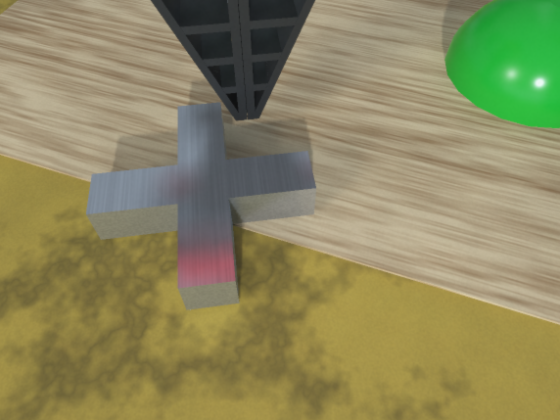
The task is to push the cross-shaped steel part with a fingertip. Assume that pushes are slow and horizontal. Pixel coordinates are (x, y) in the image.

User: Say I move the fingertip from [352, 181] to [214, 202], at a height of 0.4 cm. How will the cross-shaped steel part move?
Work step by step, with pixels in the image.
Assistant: In the image, it goes mostly left.
The center of mass is at [205, 194]. Projected to the push's height, it's at [206, 201].
The push's line passes through the center of mass.
Pushing left, through the center of mass, slides it with almost no turn.
Answer: It slides along with almost no turn.
